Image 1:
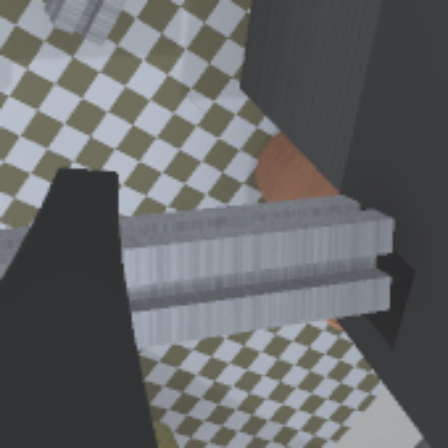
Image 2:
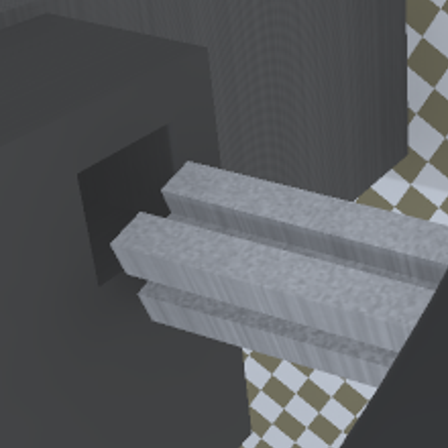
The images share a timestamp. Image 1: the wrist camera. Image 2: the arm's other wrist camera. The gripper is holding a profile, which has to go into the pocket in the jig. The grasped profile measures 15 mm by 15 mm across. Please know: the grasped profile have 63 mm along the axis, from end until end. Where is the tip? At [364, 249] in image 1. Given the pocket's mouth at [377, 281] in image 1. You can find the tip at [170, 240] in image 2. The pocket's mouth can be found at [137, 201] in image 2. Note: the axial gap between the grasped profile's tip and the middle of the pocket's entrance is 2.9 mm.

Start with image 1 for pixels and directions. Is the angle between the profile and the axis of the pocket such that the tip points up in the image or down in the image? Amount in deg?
0°
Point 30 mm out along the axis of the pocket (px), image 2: [346, 257]
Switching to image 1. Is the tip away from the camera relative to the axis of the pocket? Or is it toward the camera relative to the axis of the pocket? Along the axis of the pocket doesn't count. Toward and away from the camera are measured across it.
Toward
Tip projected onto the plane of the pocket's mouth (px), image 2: [151, 235]
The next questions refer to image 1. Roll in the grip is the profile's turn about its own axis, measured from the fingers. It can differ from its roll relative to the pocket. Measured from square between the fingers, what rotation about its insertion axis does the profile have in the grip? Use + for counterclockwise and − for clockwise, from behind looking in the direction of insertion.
17°
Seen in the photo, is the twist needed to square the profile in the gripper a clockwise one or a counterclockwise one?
It's a clockwise twist.
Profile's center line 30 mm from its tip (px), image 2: [375, 297]
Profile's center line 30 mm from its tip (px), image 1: [195, 271]
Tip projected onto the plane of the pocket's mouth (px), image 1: [379, 247]
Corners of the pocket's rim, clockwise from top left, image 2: [76, 173], [173, 120], [187, 225], [98, 287]
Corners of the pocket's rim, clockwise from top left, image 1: [362, 216], [415, 271], [393, 350], [344, 289]
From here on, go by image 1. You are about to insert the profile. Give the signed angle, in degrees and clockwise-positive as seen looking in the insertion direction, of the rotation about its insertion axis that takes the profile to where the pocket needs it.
+17°
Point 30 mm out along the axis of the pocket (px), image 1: [212, 304]
